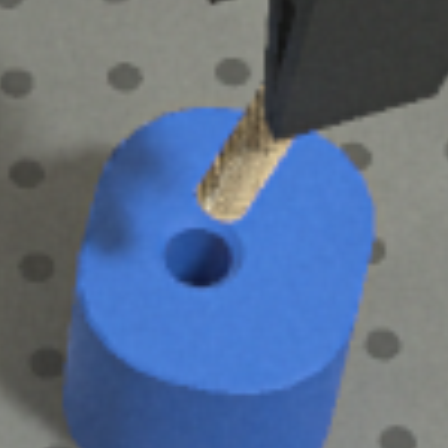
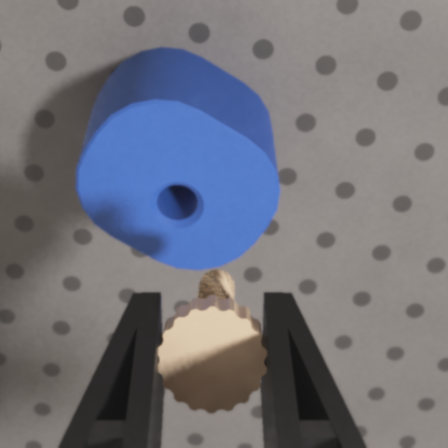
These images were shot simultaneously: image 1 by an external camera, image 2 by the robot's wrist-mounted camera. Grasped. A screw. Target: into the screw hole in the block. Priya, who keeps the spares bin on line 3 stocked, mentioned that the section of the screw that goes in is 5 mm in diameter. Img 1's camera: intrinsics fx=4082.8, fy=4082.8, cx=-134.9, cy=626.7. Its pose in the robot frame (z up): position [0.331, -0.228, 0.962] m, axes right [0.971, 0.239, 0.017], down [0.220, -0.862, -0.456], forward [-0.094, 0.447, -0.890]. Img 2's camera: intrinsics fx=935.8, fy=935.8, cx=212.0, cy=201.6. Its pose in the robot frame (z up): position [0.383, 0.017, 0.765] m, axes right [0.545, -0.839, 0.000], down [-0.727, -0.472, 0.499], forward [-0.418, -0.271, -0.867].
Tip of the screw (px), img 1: (219, 201)
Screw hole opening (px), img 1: (199, 251)
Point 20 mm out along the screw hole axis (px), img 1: (219, 131)
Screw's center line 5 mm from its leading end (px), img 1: (242, 166)
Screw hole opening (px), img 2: (177, 205)
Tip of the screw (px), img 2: (216, 285)
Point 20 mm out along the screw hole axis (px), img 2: (172, 277)
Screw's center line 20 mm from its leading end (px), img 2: (214, 327)
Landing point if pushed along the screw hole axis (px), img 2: (216, 217)
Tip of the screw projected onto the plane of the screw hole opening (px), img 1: (200, 311)

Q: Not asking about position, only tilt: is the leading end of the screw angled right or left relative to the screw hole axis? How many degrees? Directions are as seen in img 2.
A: 2° right

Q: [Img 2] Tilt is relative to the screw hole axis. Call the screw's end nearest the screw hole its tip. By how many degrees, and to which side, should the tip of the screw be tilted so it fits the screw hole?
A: 2° to the left

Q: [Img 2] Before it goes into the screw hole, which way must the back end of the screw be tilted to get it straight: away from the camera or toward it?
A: The back end must be tilted 20° away from the camera.

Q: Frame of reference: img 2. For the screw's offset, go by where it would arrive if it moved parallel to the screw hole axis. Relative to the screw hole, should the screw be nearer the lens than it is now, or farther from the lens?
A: Nearer

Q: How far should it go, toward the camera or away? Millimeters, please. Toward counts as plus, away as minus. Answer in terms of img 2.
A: +2 mm
